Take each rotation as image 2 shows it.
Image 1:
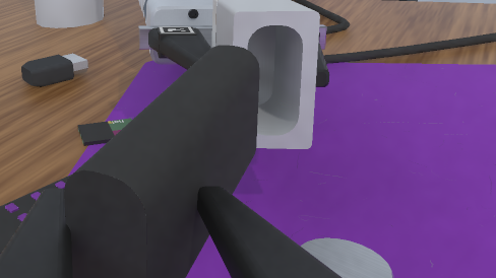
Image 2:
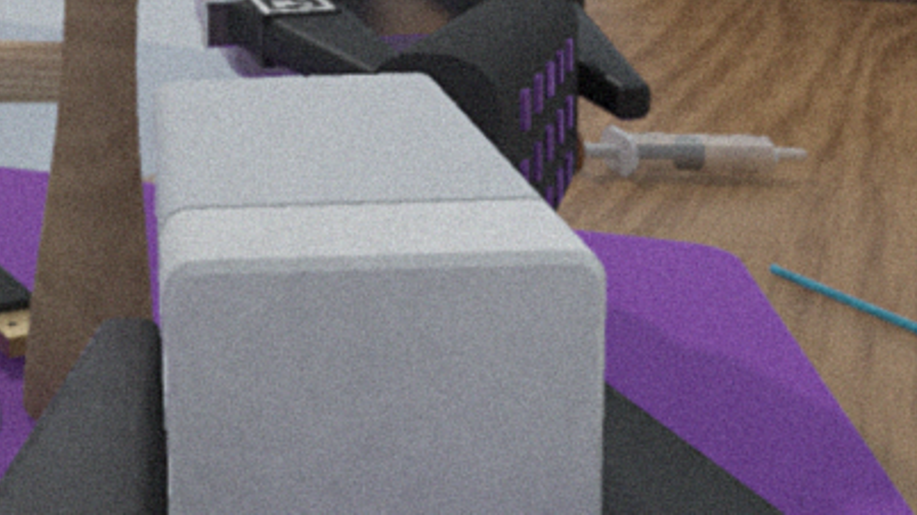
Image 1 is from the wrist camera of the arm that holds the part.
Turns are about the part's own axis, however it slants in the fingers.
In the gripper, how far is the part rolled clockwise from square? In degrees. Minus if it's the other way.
2
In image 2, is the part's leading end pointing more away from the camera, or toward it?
Toward
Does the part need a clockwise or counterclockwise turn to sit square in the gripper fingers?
Counterclockwise
